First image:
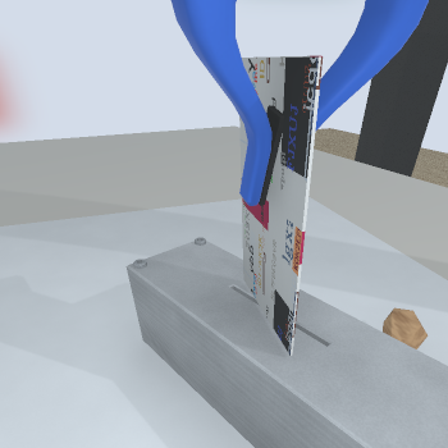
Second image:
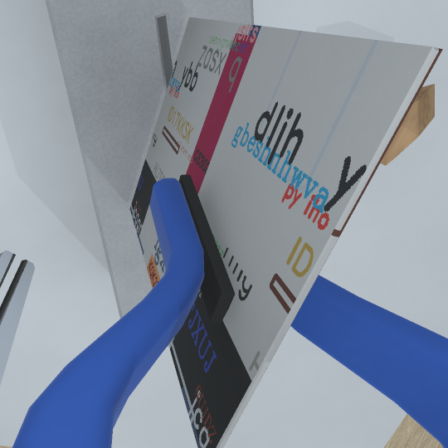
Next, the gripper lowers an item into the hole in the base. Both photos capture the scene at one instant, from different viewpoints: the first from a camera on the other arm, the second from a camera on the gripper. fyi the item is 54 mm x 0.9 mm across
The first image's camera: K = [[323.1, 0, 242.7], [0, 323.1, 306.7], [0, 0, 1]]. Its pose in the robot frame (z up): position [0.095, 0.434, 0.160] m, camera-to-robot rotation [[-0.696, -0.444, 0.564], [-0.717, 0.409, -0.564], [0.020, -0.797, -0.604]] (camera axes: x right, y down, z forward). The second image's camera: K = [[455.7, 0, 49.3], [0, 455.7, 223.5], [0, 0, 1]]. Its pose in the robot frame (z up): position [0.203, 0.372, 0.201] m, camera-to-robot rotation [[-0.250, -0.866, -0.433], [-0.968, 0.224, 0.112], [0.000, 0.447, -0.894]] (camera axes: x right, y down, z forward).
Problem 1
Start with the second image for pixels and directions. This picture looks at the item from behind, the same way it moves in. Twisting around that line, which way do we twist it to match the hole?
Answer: Counterclockwise.
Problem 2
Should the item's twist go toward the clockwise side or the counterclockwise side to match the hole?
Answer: counterclockwise
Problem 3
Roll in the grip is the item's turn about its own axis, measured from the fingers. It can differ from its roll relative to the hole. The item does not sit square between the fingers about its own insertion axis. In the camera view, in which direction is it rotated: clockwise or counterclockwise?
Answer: Clockwise
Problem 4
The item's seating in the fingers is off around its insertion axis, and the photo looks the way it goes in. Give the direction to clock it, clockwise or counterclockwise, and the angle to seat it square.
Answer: counterclockwise, 12°
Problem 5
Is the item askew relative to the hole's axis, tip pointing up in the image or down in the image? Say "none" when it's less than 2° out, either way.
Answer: none
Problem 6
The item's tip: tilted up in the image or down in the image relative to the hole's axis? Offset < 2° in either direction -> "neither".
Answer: neither
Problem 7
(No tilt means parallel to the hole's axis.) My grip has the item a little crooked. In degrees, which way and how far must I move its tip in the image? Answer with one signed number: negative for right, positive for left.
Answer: 2°
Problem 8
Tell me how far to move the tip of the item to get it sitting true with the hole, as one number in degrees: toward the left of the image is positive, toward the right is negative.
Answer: 2°
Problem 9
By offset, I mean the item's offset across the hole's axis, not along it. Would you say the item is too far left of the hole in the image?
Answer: Yes
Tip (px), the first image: [264, 312]
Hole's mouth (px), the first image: [274, 311]
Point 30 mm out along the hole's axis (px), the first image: [281, 248]
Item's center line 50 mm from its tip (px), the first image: [267, 194]
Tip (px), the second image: [158, 122]
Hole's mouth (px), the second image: [176, 121]
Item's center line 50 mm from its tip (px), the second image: [206, 188]
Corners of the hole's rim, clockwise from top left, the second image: [157, 18], [166, 16], [191, 207], [184, 209]
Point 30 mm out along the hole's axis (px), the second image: [209, 155]
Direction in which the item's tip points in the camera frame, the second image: [0.04, -0.44, 0.90]
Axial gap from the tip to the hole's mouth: 1.4 mm
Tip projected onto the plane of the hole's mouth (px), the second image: [157, 121]
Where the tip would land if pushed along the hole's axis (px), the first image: [264, 314]
